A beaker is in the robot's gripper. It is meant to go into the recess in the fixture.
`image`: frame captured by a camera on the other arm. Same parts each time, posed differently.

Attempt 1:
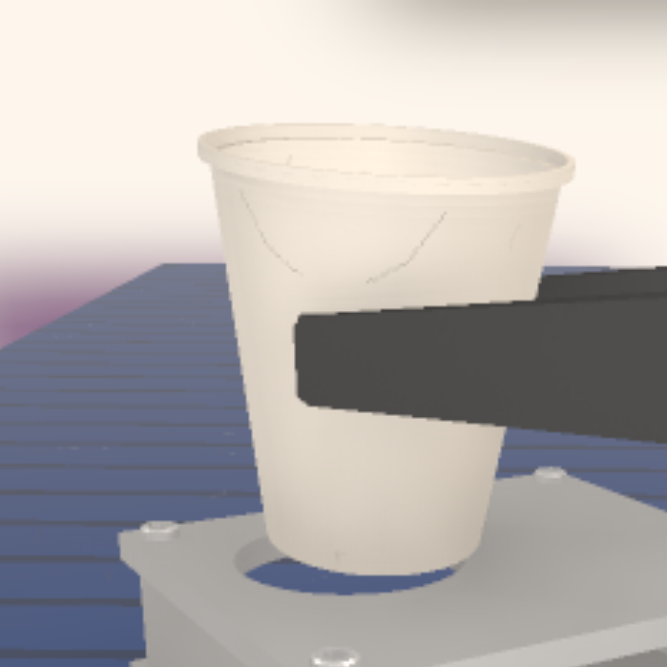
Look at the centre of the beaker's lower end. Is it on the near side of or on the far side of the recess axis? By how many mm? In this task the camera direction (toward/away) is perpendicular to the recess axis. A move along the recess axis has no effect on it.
far side, 5.6 mm
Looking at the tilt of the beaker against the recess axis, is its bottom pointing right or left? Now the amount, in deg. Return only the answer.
left, 2.5°

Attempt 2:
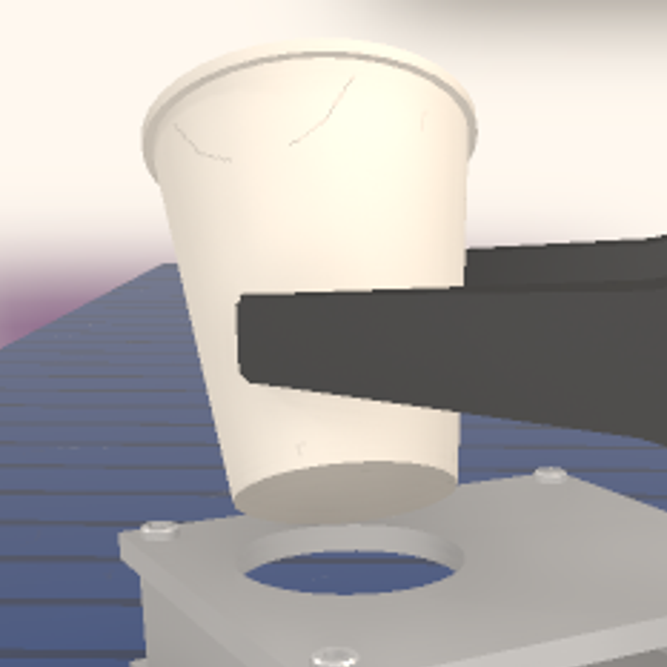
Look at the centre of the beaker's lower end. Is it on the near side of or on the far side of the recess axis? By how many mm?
near side, 2.6 mm
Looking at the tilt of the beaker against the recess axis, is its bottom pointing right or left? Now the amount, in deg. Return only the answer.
right, 4.4°
